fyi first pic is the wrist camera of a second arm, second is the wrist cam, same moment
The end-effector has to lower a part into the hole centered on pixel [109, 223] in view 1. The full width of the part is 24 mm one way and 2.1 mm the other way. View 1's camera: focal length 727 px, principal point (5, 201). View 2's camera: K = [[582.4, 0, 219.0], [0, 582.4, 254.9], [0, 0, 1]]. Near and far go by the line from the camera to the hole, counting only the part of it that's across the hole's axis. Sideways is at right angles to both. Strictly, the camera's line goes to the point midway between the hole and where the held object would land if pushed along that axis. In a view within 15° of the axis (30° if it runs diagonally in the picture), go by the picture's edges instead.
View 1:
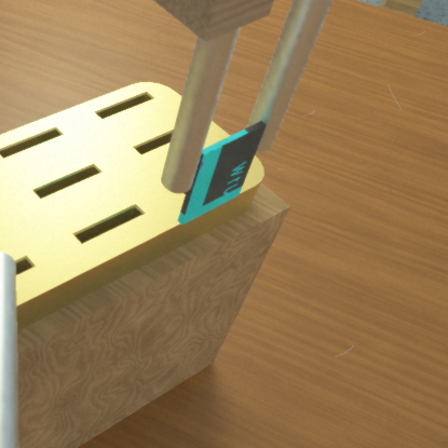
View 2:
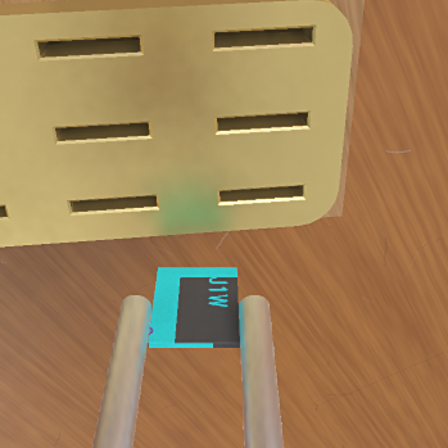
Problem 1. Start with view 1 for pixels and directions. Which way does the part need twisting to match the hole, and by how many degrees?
Counterclockwise, 2°
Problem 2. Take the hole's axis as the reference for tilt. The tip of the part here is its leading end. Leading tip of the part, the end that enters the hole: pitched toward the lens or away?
Away
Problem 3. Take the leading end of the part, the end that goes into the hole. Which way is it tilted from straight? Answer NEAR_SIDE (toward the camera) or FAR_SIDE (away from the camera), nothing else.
FAR_SIDE
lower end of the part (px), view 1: (208, 208)
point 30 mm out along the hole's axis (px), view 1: (125, 156)
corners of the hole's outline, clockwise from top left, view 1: (74, 234), (135, 205), (142, 212), (82, 242)
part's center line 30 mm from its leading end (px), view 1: (231, 142)
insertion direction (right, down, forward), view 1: [-0.06, 0.69, 0.72]
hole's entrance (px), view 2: (113, 205)
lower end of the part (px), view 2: (197, 269)
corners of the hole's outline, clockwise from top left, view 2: (69, 202), (156, 196), (157, 207), (71, 213)
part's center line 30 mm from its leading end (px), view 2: (194, 339)
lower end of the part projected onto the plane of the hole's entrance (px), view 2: (195, 248)
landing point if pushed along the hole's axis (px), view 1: (199, 231)
